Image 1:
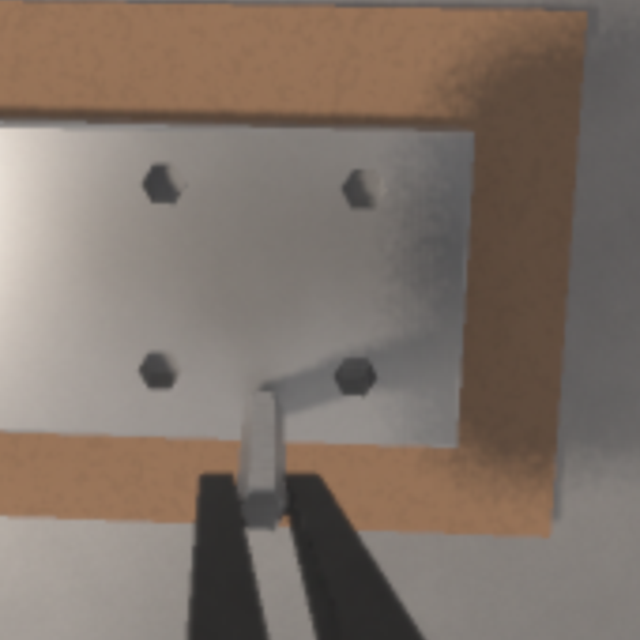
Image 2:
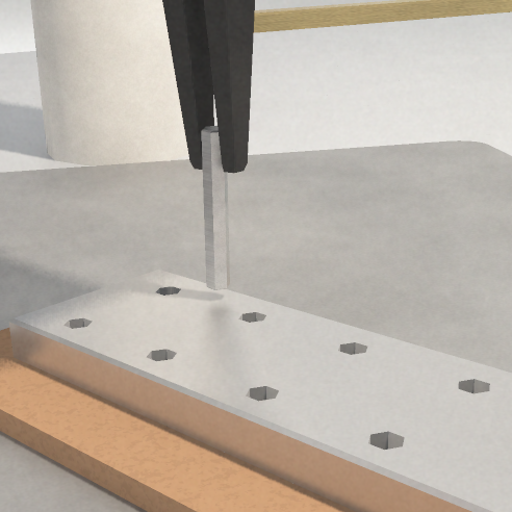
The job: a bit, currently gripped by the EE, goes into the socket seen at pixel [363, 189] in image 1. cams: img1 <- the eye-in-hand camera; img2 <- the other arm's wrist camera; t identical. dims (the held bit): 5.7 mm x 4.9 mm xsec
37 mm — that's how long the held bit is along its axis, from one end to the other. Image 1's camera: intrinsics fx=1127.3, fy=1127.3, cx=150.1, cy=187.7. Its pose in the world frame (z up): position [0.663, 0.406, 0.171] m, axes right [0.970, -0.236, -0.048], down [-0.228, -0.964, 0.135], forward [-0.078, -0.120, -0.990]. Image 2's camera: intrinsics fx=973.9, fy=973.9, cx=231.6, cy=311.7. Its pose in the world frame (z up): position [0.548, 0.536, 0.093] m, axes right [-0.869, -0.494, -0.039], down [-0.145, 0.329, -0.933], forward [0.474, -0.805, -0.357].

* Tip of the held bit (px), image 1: (263, 408)
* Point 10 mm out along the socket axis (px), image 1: (374, 199)
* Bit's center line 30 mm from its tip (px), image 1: (262, 486)
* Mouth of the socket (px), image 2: (78, 323)
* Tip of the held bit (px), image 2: (218, 286)
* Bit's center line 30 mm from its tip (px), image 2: (214, 159)
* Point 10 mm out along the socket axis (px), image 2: (73, 280)
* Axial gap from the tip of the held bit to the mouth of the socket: 3 mm
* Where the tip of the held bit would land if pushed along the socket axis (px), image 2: (218, 297)
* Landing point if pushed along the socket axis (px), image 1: (262, 401)
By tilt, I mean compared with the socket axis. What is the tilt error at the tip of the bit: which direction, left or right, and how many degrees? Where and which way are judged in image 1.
Right, 3.2°
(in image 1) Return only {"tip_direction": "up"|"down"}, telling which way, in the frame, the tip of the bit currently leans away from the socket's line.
{"tip_direction": "down"}
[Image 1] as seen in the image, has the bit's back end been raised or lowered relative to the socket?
it's been raised.
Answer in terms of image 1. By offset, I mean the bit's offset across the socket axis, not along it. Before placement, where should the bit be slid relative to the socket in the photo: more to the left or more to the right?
It should be slid more to the right.
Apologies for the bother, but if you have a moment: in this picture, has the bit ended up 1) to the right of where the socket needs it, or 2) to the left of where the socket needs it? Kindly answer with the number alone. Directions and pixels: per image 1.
2
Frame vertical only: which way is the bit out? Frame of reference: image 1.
Toward the bottom
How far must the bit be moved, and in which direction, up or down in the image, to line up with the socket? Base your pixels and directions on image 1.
31 mm up
